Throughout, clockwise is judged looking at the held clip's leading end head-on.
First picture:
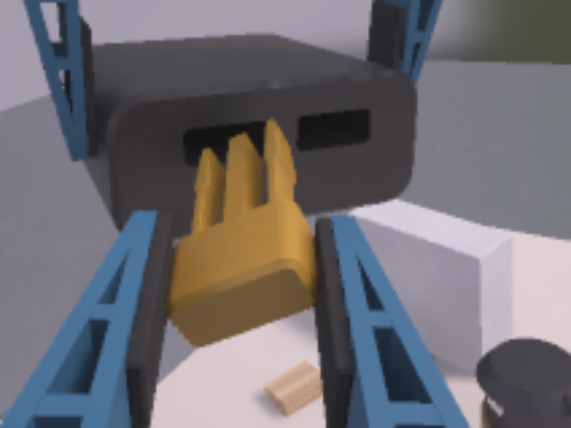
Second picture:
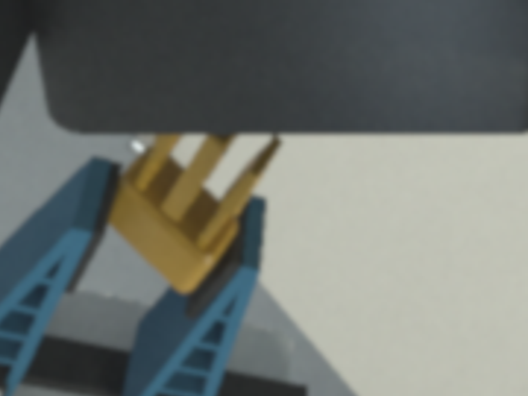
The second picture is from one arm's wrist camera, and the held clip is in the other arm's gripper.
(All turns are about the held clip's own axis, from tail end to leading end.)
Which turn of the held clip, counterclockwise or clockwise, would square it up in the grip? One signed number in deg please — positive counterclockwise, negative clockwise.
29
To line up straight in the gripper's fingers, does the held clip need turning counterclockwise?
yes
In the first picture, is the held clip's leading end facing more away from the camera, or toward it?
away
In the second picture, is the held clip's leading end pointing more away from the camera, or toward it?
toward
